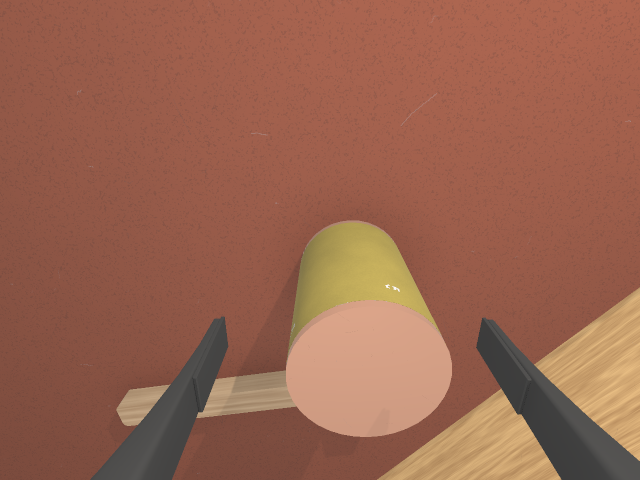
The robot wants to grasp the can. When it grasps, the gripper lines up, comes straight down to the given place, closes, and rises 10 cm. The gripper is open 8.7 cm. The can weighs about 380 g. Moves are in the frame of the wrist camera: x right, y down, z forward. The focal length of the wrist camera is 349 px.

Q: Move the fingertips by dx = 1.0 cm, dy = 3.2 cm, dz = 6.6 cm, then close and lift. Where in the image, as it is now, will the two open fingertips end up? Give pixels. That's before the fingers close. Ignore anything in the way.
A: (278, 359) and (441, 360)

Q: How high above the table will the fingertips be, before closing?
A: 8.2 cm

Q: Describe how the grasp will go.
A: It's held firmly, and lifts cleanly.

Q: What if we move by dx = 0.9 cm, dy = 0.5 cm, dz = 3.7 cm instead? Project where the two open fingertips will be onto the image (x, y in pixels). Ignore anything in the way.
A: (268, 321) and (461, 321)

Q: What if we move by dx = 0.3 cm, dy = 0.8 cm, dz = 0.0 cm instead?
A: (234, 353) and (486, 354)

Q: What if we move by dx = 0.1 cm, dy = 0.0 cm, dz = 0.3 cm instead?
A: (232, 329) and (478, 330)

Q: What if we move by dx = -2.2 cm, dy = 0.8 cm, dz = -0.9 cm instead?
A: (152, 363) and (423, 364)
